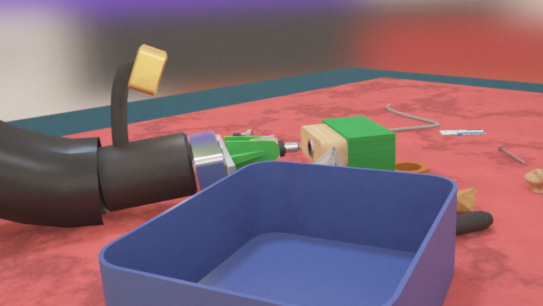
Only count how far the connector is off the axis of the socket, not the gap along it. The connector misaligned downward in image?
No

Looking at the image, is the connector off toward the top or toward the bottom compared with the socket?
It's off toward the top of the image.
